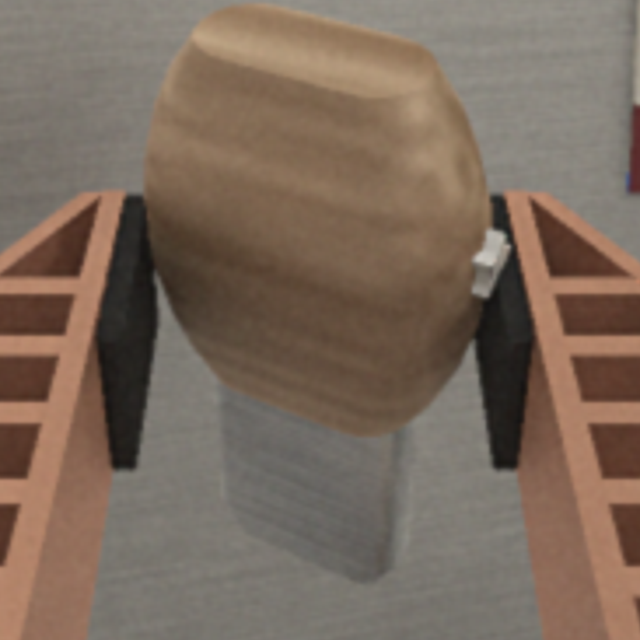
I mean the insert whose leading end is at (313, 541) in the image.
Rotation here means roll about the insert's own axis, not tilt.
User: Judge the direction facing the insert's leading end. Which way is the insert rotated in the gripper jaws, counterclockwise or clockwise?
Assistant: counterclockwise
